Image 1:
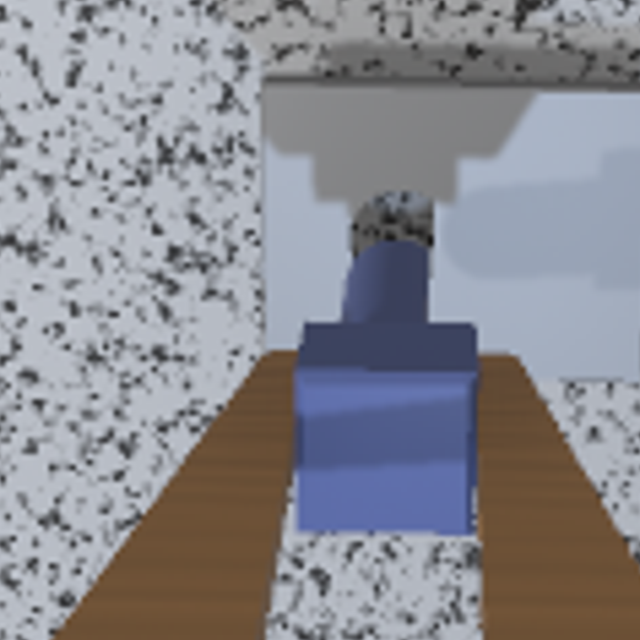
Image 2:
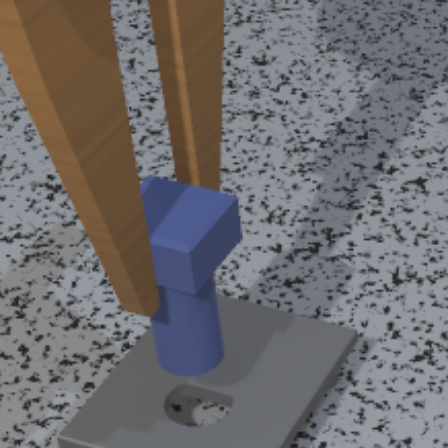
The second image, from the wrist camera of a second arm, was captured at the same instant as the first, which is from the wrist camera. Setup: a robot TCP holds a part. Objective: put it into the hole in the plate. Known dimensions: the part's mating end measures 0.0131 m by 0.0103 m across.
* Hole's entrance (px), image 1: x=401, y=239
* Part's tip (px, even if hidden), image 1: x=397, y=286
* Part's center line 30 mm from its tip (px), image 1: x=387, y=429
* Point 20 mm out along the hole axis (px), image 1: x=395, y=316
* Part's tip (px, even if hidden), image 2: x=191, y=355
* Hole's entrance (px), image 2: x=198, y=402
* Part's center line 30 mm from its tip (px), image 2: x=171, y=231
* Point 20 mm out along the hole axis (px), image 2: x=186, y=327
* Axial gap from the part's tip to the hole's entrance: 12.7 mm
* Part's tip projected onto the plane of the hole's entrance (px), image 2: x=198, y=402
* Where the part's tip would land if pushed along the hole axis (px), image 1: x=401, y=239
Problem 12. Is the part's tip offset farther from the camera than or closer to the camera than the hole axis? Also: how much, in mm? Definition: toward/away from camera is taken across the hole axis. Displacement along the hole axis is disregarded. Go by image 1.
0.0 mm
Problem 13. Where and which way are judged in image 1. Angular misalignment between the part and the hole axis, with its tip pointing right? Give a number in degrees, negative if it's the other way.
0
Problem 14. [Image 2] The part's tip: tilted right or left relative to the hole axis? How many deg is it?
0°
